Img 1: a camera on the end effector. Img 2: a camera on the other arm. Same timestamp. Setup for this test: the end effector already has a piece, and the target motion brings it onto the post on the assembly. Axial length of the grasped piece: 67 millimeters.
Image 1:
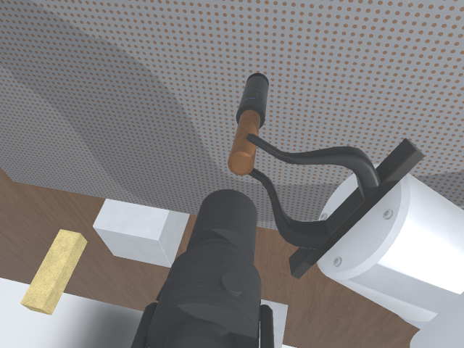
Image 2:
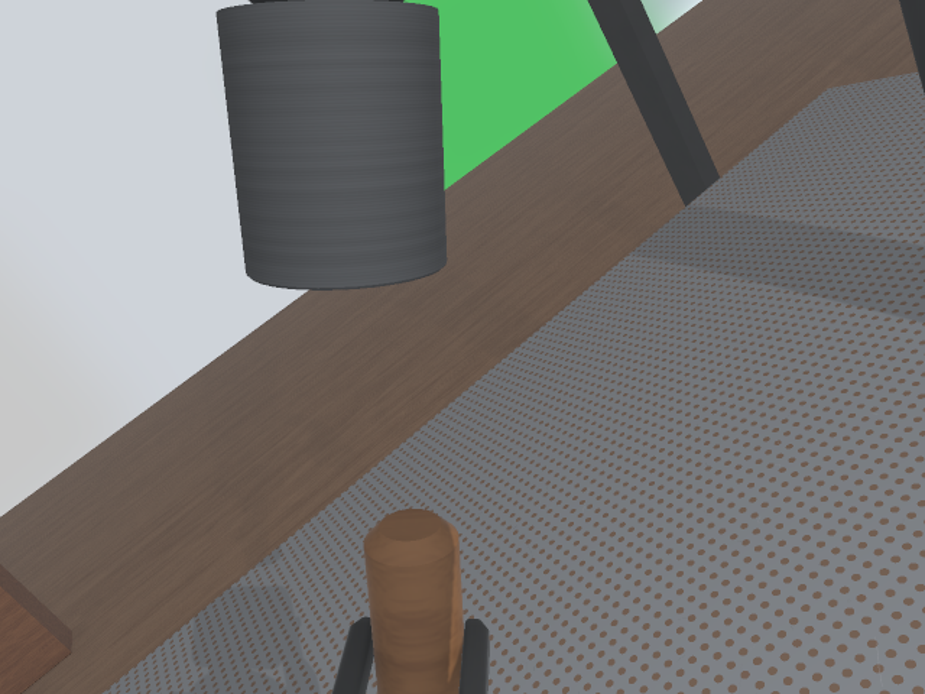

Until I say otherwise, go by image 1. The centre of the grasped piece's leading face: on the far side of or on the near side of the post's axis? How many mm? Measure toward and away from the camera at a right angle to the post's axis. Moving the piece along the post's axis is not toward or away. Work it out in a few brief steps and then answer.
Image 1: leading end at (228, 214), post at (240, 165)
Image 2: leading end at (348, 267), post at (410, 524)
Let g be the gap along the axis, d the offset away from image 1's camera, and s the offset to the right in image 1
s ≈ -0.6 mm
In image 1 it looks 17.9 mm out along the axis: 0.44 g + 0.9 d = 17.9
In image 2 it looks 26.9 mm out along the axis: 0.86 g - 0.12 d - 0.49 s = 26.9
Solving: g = 31.6 mm, d = 4.5 mm
Answer: 4.5 mm to the far side
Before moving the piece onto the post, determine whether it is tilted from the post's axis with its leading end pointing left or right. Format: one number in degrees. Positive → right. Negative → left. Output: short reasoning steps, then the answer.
Leading end at (228, 214)
50 mm back along its center line: (206, 323)
If it were straight, that would be at (204, 325)
The difference has a component of 2.1 px right
At about 4.09 px/mm, that's 2.1 / 4.09 = 0.5 mm
Its rear end leans asin(0.5 / 50) = 1° that way, so its leading end points left
Answer: -1
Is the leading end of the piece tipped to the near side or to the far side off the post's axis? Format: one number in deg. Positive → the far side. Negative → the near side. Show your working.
If it were straight, the piece would be seen about 34° from end-on
It's seen about 33° from end-on
Its rear end leans 34 - 33 = 1° to the near side, so its leading end points to the far side
Answer: 1
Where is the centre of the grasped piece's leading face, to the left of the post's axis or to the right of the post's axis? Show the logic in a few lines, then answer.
Leading end at (228, 214), post at (240, 165)
Gap along the axis ≈ 31.4 mm
Pushed straight on, it lands at (237, 174)
Its miss has a component of 1.5 px left
Scale that way ≈ 2.34 px/mm
Offset = 1.5 / 2.34 = 0.6 mm
Answer: Left
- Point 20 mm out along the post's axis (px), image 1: (235, 188)
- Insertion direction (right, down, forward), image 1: [0.11, -0.45, 0.89]
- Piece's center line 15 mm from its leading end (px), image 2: (337, 118)
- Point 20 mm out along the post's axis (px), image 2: (398, 364)
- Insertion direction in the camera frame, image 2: [0.05, 0.95, 0.31]
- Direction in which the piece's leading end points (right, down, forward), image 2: [0.03, 0.95, 0.31]
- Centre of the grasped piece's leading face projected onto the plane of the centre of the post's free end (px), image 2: (372, 529)
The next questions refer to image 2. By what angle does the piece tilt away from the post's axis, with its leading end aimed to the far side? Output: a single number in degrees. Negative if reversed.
0
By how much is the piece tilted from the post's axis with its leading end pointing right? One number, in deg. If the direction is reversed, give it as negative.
-1
